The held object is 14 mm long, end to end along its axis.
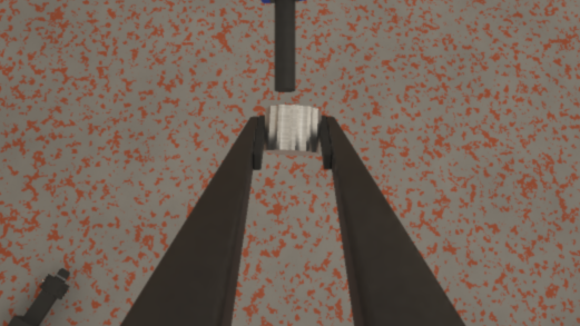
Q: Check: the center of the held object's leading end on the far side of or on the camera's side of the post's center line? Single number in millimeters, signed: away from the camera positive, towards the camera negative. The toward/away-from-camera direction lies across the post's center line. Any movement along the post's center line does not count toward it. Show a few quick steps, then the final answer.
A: Leading end at (293, 109), post at (284, 90)
Gap along the axis ≈ 7.4 mm
Pushed straight on, it lands at (293, 88)
Its miss has a component of 2.3 px towards the camera
Scale that way ≈ 0.64 px/mm
Offset = 2.3 / 0.64 = 3.6 mm
Answer: -3.6
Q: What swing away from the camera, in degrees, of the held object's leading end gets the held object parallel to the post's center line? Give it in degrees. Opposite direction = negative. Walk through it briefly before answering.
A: If it were straight, the held object would be seen about 80° from end-on
It's seen about 80° from end-on
Its tail end leans 80 - 80 = 0°
Answer: 0
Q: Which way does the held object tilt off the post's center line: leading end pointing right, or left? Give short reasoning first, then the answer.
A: Leading end at (293, 109)
10 mm back along its center line: (291, 139)
If it were straight, that would be at (293, 139)
The difference has a component of 1.6 px left
At about 3.06 px/mm, that's 1.6 / 3.06 = 0.5 mm
Its tail end leans asin(0.5 / 10) = 3° that way, so its leading end points right
Answer: Right
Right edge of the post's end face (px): (295, 90)
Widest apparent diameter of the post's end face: 21 px
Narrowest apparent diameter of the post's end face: 5 px
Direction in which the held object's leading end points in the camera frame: [0.05, -0.98, 0.19]
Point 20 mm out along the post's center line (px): (284, 149)
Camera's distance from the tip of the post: 19.3 cm
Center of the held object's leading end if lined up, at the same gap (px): (284, 111)
